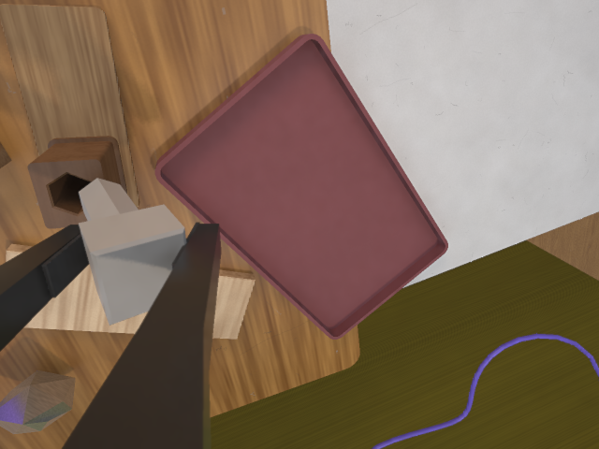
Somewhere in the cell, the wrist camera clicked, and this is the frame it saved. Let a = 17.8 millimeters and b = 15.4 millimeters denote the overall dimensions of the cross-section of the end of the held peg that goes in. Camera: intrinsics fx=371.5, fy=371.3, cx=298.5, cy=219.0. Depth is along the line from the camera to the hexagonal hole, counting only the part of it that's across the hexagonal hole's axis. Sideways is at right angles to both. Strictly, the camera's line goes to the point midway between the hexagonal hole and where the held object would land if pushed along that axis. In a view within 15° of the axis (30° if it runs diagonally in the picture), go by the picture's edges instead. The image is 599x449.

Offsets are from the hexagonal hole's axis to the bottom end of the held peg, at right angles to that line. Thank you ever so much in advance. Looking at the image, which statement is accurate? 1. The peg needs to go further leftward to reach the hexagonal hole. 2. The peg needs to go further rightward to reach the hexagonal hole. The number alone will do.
1
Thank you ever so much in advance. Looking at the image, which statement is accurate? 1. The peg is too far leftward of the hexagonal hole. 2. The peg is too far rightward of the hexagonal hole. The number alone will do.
2
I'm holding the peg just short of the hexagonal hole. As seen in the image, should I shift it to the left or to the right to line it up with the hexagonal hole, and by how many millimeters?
To the left, 9.6 mm
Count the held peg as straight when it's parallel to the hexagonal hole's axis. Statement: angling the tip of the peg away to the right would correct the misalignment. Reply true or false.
true
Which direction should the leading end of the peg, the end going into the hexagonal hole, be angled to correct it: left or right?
right
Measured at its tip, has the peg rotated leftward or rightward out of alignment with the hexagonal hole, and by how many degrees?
Leftward, 17°
